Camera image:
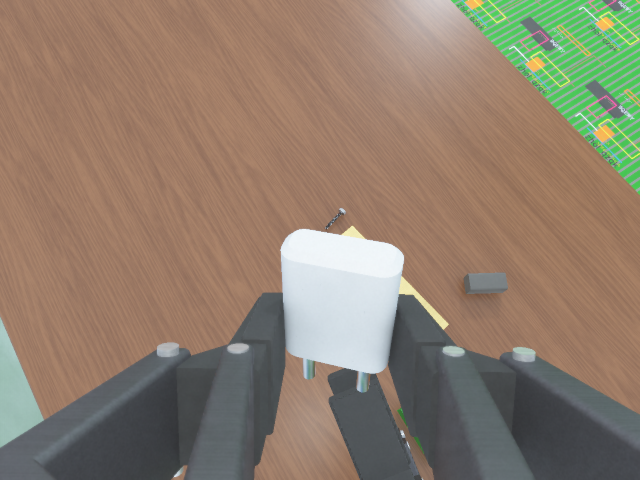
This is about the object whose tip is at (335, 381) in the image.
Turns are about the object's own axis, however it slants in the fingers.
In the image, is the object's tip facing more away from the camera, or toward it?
Away
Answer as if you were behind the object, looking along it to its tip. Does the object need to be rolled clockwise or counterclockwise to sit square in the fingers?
Counterclockwise
